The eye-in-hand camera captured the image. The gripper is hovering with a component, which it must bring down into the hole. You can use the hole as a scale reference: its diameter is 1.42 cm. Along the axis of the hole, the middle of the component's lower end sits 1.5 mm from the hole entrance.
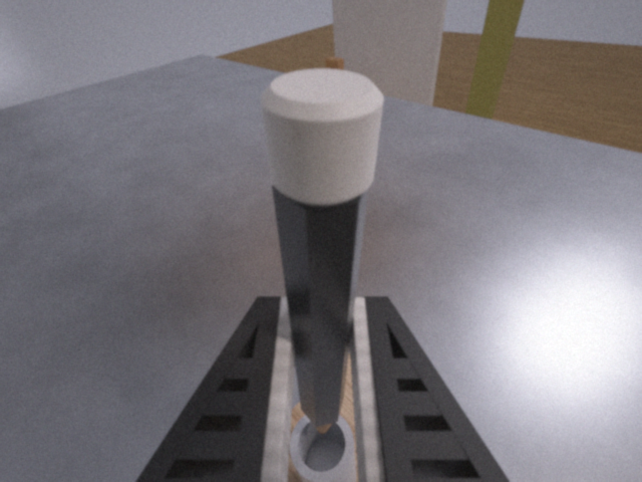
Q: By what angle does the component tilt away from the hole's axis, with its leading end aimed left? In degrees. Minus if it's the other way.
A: 5
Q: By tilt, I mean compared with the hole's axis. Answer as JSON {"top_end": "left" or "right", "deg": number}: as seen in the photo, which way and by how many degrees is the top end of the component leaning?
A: {"top_end": "right", "deg": 5}
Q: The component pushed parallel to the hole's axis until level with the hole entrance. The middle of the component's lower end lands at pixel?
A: [322, 435]
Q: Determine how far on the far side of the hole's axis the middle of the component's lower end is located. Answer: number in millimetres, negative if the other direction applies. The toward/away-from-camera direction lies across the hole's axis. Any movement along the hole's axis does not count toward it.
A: 2.0
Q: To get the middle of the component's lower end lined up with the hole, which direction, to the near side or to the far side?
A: Near side
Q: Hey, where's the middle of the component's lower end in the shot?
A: [322, 433]
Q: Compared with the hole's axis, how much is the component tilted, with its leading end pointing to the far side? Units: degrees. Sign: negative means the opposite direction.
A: 2
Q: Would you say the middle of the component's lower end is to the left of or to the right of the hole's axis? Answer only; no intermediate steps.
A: Right
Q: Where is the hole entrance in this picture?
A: [321, 443]
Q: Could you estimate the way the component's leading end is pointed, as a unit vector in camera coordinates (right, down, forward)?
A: [0.00, 0.72, 0.69]
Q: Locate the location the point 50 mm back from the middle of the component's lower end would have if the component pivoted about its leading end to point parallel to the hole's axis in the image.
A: [299, 348]
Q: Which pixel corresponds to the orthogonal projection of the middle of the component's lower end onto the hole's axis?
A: [321, 441]
